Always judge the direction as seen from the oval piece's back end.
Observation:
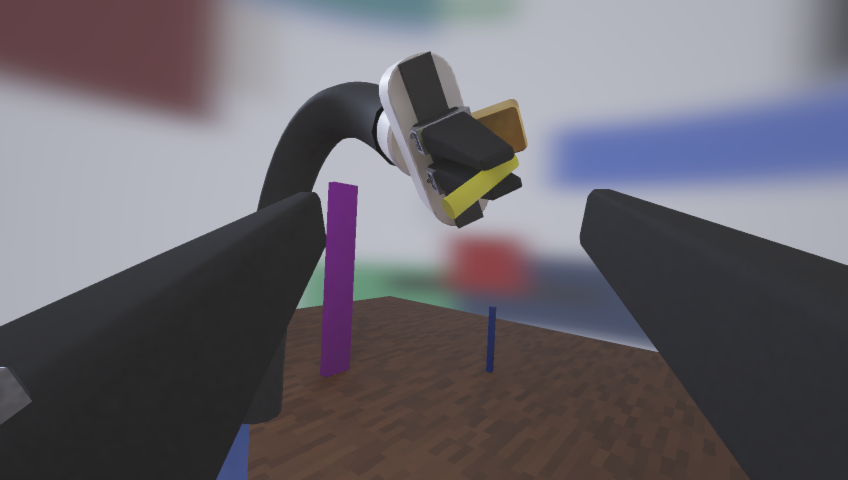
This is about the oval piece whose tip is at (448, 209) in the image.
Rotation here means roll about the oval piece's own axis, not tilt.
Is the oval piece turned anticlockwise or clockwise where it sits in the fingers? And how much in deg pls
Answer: 15 degrees clockwise
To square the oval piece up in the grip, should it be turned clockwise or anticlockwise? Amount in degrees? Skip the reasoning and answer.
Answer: 15 degrees anticlockwise
